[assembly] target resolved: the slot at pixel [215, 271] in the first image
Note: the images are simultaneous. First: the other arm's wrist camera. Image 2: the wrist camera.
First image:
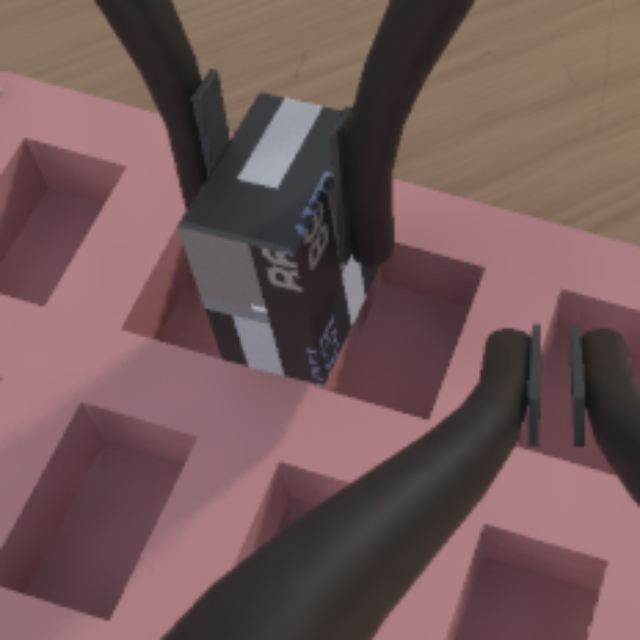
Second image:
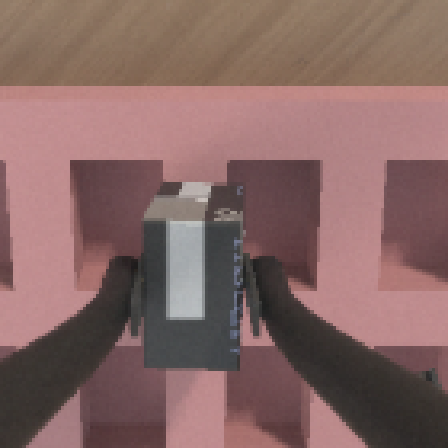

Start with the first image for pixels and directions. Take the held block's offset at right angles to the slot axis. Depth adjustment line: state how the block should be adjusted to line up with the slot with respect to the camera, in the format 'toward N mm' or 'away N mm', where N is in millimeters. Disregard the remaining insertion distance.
away 12 mm

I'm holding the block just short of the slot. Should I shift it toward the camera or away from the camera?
I should shift it away from the camera.

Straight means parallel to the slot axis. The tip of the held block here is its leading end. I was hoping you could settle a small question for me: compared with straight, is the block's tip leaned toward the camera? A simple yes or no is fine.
Yes

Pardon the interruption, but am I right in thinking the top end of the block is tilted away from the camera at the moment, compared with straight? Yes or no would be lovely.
Yes

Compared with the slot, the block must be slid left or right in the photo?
Left
